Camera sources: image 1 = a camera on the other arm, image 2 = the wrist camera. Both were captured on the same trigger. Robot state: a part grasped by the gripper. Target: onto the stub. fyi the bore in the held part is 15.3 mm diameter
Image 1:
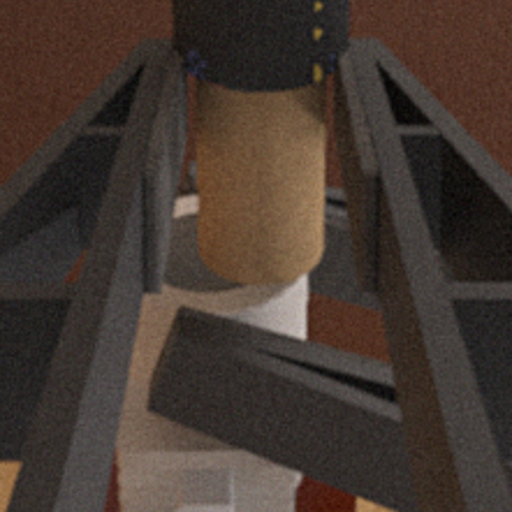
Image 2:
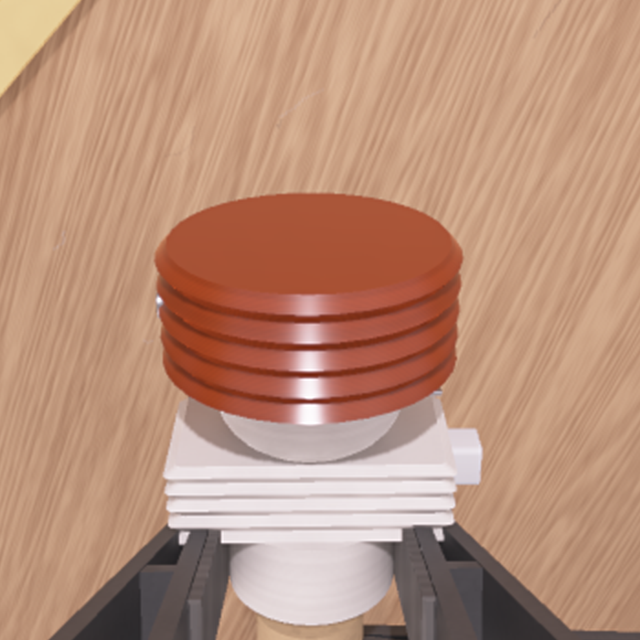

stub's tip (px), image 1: (260, 245)
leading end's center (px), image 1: (209, 250)
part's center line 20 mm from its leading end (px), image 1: (211, 387)
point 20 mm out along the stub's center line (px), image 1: (260, 382)
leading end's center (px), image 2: (311, 570)
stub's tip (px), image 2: (309, 601)
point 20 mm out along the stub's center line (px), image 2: (308, 477)
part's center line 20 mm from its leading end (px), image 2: (310, 448)
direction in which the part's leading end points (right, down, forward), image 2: [0.00, 0.89, 0.46]
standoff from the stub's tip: 0.4 mm
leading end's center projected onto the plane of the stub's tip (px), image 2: (311, 572)
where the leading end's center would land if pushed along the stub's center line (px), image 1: (209, 247)
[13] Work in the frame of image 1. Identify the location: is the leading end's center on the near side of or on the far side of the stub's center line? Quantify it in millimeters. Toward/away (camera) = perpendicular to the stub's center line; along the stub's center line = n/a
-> 0.2 mm to the near side
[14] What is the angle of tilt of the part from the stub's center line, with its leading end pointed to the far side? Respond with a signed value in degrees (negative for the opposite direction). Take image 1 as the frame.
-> 0
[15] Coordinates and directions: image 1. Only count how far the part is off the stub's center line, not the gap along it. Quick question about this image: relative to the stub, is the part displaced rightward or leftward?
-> It's displaced leftward.
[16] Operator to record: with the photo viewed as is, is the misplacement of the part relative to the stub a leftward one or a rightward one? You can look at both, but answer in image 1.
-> Leftward
